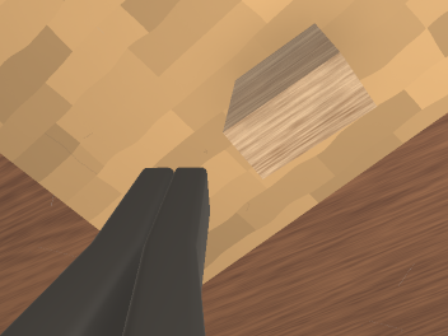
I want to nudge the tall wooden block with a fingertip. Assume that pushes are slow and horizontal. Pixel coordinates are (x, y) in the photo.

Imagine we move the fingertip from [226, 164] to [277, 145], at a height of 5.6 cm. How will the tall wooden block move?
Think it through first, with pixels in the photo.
In the photo, it goes mostly right.
The center of mass is at [292, 90]. Projected to the push's height, it's at [294, 101].
The push's line passes below the center of mass.
Pushing right, below the center of mass, turns it counterclockwise.
Answer: It slides, and turns counterclockwise by about 20° (seen from above).
